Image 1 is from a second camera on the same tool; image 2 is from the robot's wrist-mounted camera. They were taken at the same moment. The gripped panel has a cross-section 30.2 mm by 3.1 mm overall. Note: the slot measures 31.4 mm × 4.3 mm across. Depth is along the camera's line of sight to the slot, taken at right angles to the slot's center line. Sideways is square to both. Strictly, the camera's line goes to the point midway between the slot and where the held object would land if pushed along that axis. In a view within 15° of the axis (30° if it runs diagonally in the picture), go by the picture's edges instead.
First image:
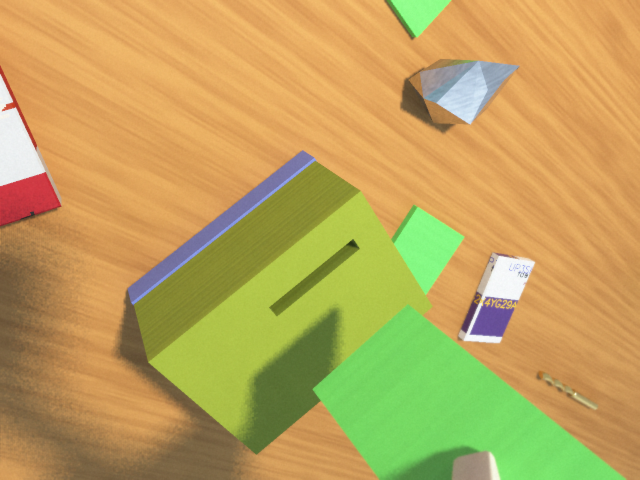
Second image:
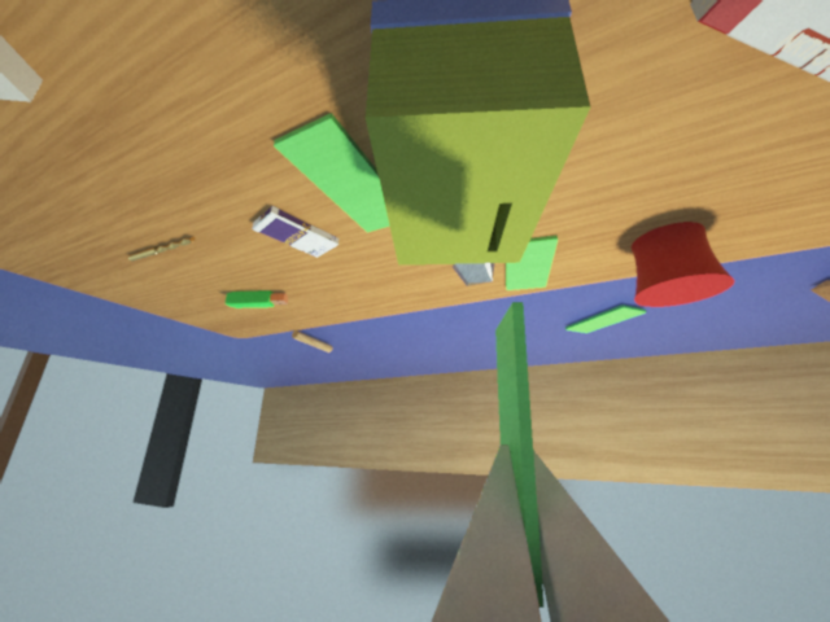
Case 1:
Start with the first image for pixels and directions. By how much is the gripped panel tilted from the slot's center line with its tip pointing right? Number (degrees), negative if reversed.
-3
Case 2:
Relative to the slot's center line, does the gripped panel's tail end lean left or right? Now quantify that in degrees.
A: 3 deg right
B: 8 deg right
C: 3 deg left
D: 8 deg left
A
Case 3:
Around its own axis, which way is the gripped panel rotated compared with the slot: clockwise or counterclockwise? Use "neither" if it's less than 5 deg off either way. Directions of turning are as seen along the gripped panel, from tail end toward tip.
neither
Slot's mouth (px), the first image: (315, 277)
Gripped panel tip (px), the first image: (363, 349)
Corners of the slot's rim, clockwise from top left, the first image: (268, 307), (353, 238), (359, 248), (276, 316)
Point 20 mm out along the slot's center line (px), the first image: (345, 310)
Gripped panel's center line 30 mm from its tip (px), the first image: (441, 430)
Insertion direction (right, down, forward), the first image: [-0.40, -0.38, 0.84]
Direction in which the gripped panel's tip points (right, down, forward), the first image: [-0.44, -0.37, 0.82]
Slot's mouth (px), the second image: (498, 230)
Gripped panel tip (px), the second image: (507, 317)
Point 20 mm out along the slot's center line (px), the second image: (502, 279)
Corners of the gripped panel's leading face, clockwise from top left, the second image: (512, 301), (523, 301), (504, 329), (495, 329)
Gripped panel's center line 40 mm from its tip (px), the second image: (514, 449)
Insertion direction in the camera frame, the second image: [0.01, -0.94, 0.35]
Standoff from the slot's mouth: 35.0 mm
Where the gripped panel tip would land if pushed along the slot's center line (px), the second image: (499, 225)
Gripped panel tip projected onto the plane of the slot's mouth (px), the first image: (307, 284)
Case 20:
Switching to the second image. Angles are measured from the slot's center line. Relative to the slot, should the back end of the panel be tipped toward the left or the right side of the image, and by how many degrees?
Toward the right side, 2 degrees
